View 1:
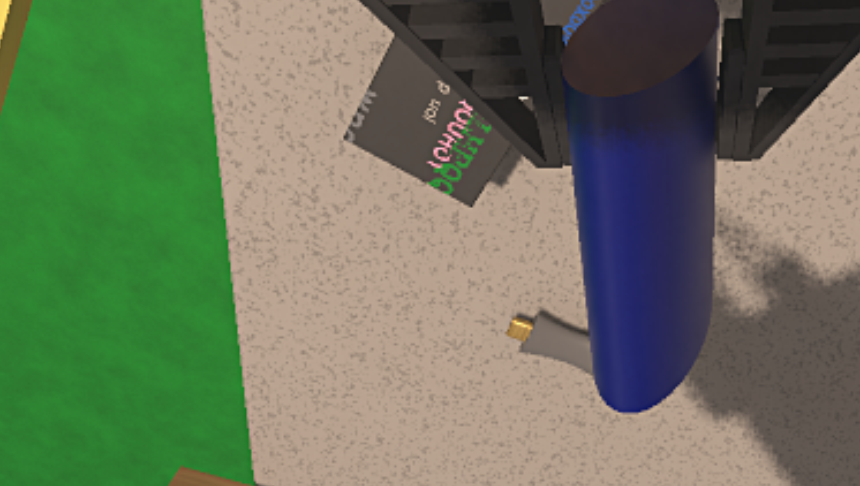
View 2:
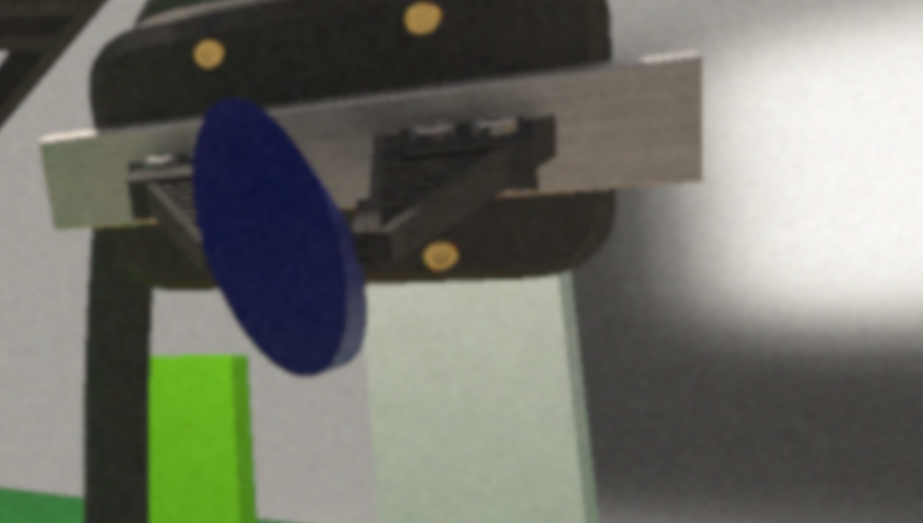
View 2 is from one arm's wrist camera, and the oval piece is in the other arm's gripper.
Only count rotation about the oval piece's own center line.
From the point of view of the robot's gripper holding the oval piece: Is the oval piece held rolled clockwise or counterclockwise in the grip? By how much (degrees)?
14 degrees clockwise
